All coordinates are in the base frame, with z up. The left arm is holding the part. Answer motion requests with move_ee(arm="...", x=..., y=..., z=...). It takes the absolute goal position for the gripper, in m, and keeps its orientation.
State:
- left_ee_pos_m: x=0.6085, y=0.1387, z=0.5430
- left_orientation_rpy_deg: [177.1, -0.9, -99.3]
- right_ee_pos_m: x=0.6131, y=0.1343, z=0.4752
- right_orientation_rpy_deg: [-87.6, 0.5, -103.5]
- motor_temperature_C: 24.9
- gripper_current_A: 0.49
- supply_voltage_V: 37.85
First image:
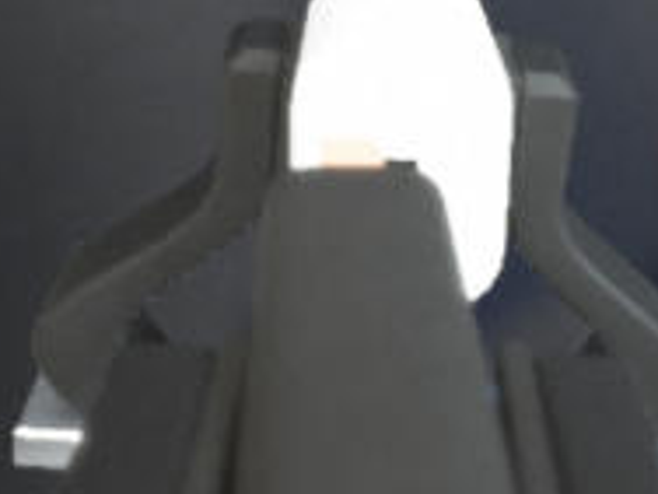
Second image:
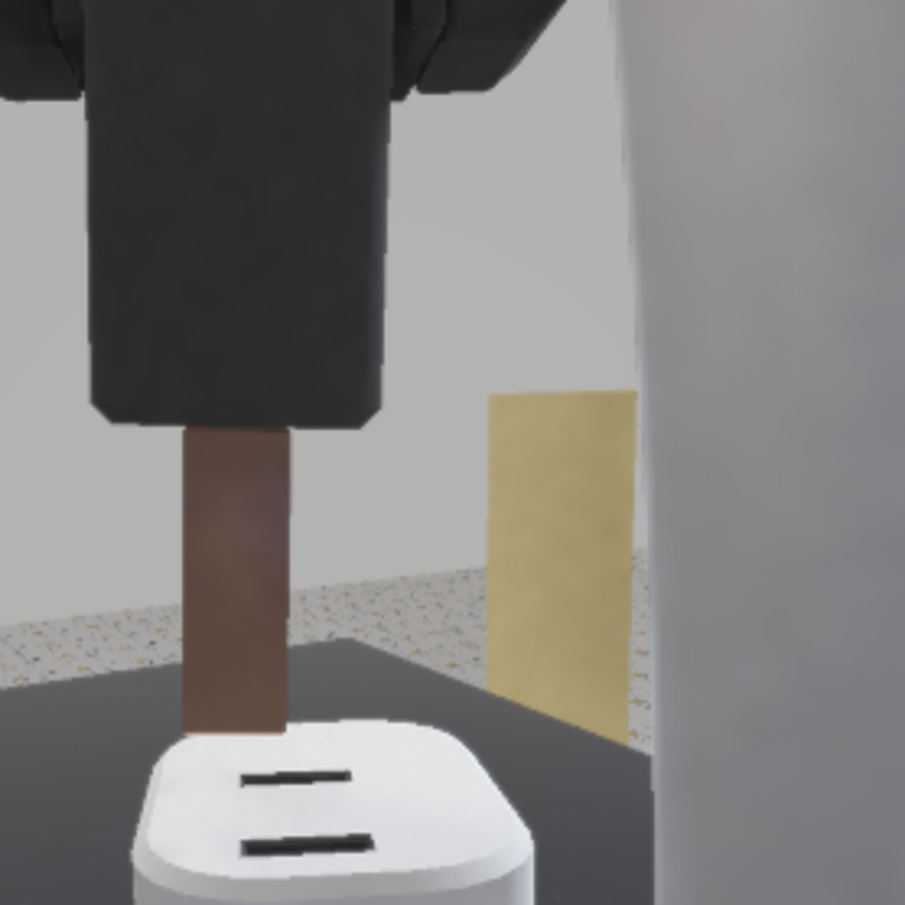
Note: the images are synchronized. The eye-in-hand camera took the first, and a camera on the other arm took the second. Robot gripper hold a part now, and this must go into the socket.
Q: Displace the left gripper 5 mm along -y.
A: move_ee(arm="left", x=0.6085, y=0.1337, z=0.5430)
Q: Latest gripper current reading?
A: 0.49 A
